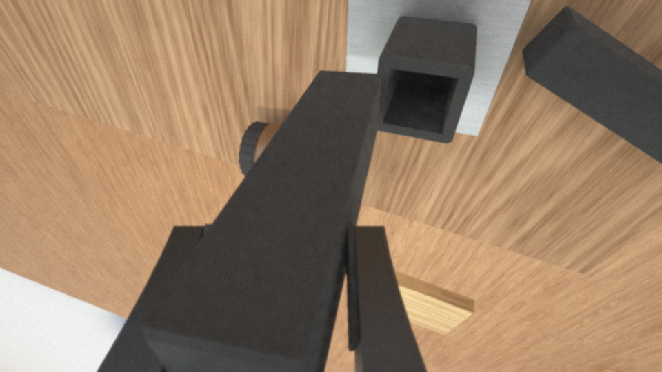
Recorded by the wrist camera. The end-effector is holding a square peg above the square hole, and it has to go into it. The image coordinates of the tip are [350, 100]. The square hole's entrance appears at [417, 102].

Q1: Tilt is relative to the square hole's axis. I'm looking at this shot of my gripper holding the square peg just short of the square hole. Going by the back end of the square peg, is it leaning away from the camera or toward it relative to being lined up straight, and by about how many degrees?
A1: Toward the camera, 9°
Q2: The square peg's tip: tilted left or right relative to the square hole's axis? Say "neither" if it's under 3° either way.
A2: left
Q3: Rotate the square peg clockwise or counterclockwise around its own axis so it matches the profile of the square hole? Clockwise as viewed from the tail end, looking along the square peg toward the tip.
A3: clockwise
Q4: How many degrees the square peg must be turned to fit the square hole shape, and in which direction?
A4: 3° clockwise
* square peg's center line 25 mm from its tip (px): [339, 126]
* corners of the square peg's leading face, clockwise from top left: [323, 72], [379, 75], [375, 126], [324, 122]
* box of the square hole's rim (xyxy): [382, 68, 458, 134]
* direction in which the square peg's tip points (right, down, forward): [0.21, -0.60, 0.77]
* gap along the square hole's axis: 8 mm
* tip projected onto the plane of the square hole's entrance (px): [355, 90]
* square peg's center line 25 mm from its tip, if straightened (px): [333, 133]
